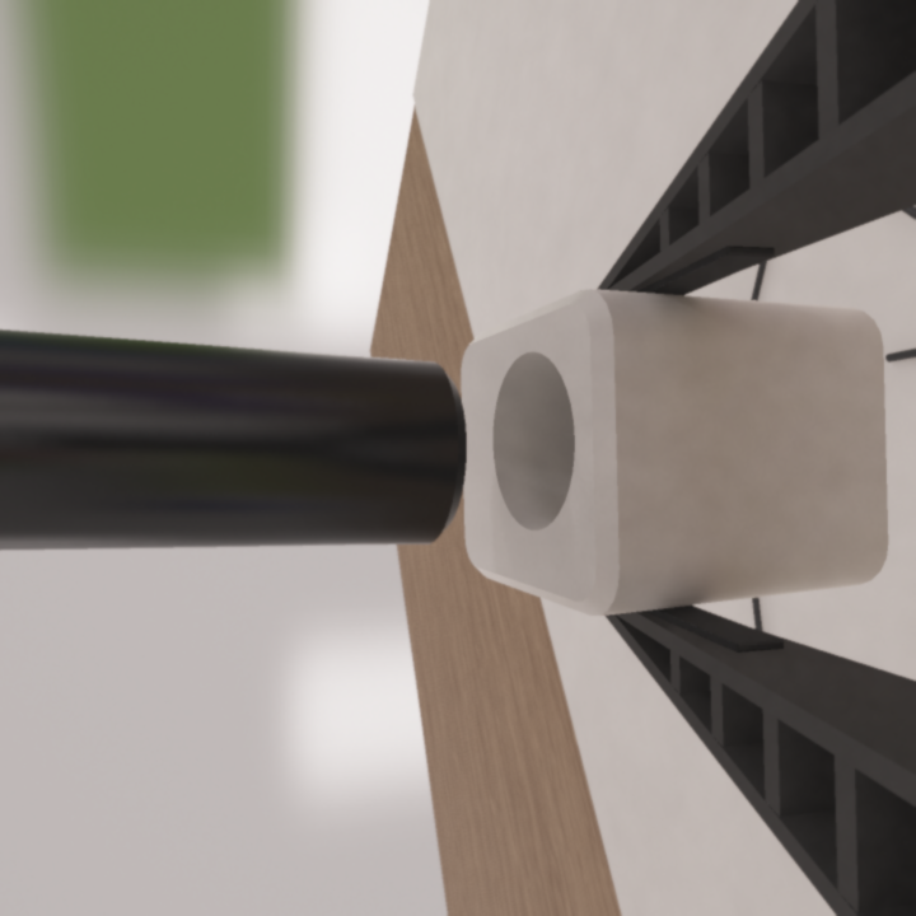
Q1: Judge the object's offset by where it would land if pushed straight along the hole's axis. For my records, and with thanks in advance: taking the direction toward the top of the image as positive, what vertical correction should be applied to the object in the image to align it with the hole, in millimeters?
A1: +1.5 mm
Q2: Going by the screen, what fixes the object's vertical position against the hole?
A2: Bring it higher
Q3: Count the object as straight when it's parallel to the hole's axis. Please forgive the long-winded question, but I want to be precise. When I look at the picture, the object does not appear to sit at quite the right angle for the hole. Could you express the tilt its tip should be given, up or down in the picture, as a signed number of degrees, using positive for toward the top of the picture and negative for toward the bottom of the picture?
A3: +3°
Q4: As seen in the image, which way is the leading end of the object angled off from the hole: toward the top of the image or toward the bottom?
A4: bottom
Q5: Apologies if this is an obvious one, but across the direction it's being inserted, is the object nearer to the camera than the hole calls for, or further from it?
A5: further
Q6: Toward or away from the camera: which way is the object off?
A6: Away from the camera
